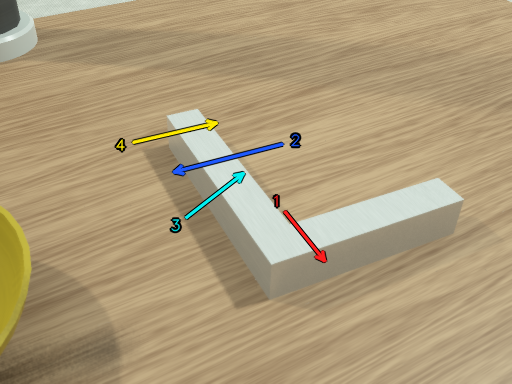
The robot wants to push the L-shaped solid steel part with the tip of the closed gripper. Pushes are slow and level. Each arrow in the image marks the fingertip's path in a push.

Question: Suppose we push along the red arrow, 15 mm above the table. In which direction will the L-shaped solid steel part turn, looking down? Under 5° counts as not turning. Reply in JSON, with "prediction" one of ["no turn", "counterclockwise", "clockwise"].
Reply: {"prediction": "no turn"}
